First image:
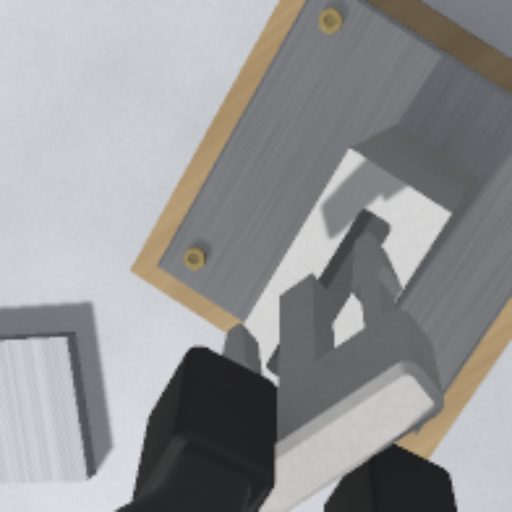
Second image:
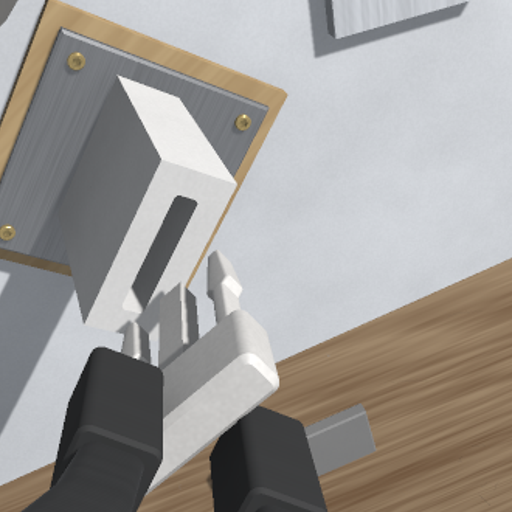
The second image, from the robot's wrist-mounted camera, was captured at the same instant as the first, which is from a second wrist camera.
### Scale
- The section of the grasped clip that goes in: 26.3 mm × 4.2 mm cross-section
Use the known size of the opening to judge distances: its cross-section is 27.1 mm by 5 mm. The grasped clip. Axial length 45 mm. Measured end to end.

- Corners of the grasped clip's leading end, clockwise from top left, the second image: (124, 329), (217, 248), (232, 264), (139, 343)
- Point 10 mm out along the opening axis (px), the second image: (170, 284)

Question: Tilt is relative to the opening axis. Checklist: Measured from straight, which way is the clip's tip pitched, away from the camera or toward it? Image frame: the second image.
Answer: The tip is pitched 14° away from the camera.

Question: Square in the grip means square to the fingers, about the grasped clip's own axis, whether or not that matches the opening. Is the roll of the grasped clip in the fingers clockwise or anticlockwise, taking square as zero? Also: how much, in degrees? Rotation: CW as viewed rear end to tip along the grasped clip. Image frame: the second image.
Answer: 23 degrees clockwise
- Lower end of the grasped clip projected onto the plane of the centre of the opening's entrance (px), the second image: (164, 266)
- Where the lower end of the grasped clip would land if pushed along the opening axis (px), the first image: (321, 280)
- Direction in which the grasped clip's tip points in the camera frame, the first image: [0.00, -0.49, 0.87]
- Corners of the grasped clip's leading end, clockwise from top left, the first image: (225, 332), (369, 230), (388, 254), (244, 355)
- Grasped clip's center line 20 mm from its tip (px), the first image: (307, 360)
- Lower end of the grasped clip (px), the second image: (177, 297)

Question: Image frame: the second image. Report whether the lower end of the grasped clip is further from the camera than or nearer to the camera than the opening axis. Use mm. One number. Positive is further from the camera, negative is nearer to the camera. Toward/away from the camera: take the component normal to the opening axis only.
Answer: 3

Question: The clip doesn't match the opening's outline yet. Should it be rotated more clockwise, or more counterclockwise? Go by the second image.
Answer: It should be rotated more counterclockwise.

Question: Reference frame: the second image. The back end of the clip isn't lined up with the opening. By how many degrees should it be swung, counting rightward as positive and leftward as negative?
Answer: +9°

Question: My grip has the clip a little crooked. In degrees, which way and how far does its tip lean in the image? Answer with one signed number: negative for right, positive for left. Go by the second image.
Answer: -9°
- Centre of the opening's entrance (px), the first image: (327, 298)
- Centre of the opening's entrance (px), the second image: (158, 256)
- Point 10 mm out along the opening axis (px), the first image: (313, 313)
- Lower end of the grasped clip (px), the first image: (305, 294)
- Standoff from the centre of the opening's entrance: 11 mm

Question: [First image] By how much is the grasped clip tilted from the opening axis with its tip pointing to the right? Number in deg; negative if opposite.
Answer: -12

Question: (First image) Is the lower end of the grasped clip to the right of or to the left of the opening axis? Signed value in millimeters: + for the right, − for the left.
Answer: -1
